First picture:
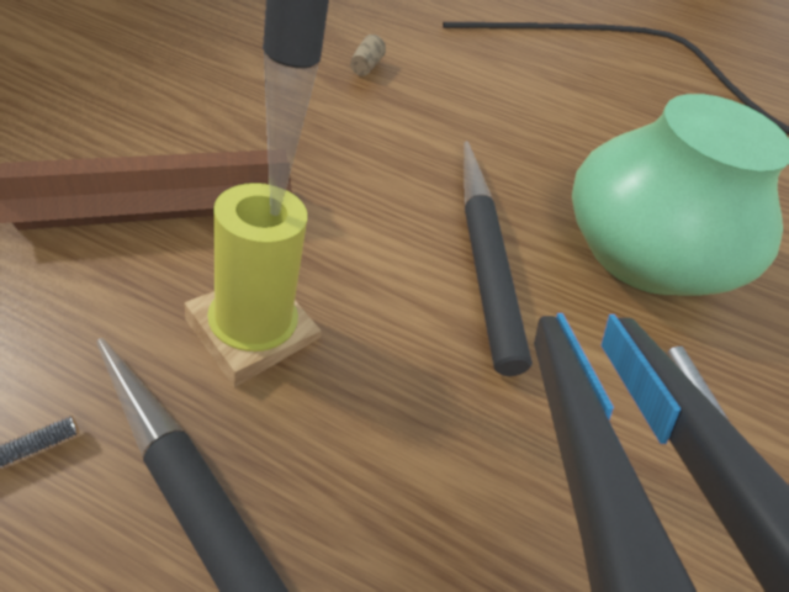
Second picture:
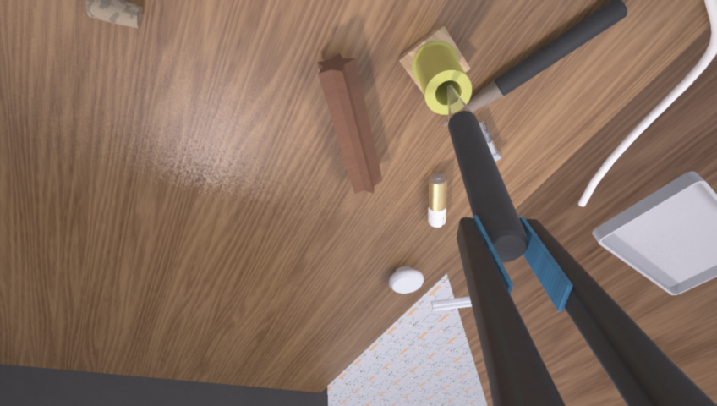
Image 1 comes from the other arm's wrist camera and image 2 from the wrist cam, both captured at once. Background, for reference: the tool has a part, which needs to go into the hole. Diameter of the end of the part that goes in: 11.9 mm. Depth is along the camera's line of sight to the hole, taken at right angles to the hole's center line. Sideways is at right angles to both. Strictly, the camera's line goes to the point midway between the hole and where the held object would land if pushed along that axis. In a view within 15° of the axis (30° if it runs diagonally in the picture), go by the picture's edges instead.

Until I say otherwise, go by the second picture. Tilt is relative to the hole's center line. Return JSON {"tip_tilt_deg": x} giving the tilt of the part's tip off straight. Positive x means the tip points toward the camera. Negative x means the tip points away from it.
{"tip_tilt_deg": -2}

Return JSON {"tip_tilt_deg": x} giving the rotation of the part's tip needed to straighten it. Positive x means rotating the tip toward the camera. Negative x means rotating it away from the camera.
{"tip_tilt_deg": 2}

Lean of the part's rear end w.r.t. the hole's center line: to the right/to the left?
left

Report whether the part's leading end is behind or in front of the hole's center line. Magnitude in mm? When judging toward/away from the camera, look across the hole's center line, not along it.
3 mm in front

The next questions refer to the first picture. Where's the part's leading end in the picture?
(275,212)

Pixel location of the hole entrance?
(261,211)

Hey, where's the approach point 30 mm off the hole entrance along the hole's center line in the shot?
(269,108)

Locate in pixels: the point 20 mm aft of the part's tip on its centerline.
(282,146)

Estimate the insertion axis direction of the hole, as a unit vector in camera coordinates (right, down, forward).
[-0.23, 0.68, 0.70]

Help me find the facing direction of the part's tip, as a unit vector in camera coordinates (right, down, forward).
[-0.23, 0.71, 0.66]

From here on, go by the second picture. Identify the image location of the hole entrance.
(448,93)

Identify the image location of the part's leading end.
(449,86)

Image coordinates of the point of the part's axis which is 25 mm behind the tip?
(456,107)

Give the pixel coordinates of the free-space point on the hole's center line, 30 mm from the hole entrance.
(460,119)

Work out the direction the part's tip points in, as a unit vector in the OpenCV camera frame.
[0.05, -0.61, 0.79]

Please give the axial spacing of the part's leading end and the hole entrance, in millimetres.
0

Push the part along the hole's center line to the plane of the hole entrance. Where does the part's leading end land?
(449,86)

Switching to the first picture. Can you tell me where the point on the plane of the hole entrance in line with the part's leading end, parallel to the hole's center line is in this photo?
(275,213)
